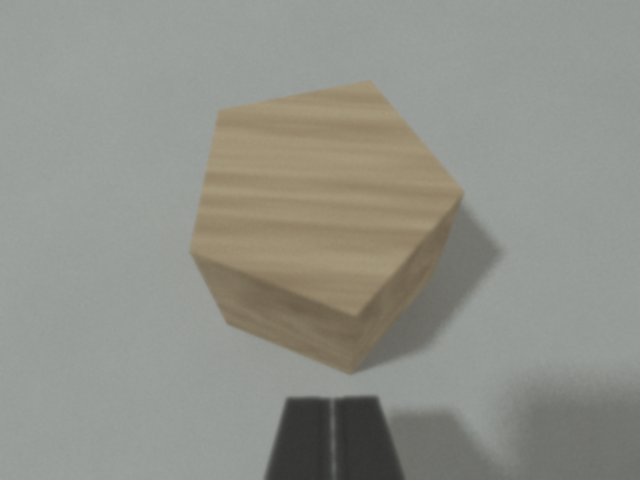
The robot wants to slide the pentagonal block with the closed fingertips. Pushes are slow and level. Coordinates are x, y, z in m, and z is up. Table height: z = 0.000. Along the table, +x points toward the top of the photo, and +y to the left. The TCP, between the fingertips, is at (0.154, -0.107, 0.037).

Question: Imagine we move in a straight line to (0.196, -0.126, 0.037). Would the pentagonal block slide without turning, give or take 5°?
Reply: No

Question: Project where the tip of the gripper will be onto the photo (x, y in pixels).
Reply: (432, 222)

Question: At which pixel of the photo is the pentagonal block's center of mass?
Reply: (321, 232)

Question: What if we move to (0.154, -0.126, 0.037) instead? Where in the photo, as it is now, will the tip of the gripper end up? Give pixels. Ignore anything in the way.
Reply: (454, 455)
